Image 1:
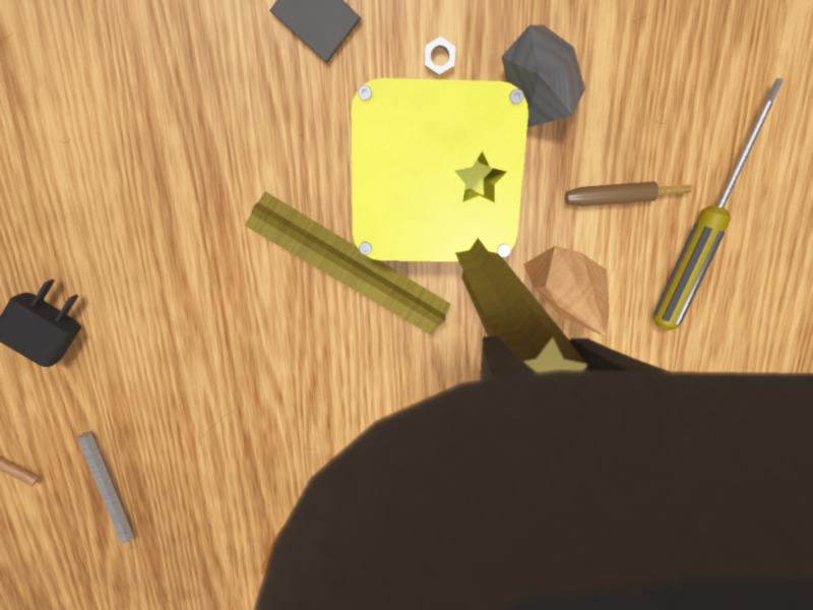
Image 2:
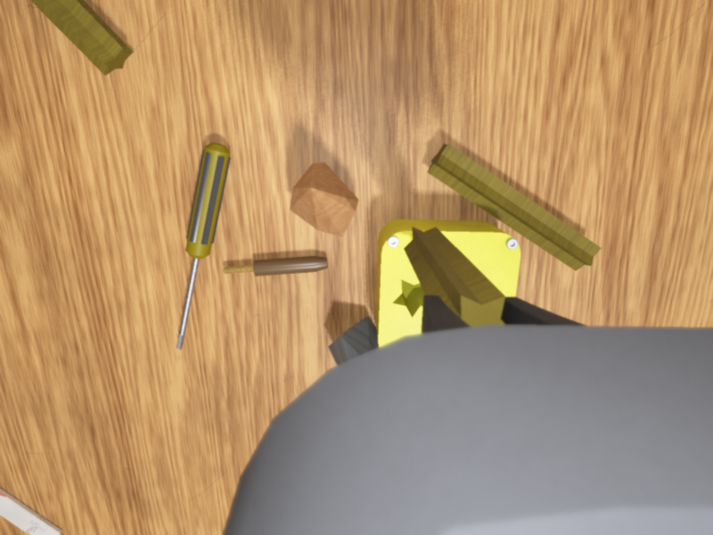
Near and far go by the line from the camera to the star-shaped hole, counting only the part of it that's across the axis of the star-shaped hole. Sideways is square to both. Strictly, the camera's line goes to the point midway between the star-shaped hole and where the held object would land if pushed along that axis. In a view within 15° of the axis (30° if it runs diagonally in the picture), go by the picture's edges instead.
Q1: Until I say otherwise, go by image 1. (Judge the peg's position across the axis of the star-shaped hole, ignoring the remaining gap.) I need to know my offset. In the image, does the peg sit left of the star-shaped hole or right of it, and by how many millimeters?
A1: Left of it, 2.0 mm
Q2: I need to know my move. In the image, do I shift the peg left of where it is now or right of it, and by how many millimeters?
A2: Right of it, 2.0 mm
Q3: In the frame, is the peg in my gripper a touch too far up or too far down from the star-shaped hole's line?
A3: down
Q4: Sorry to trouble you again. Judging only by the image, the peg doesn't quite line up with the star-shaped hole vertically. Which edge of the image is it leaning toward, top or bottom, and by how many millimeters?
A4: Bottom, 31.7 mm
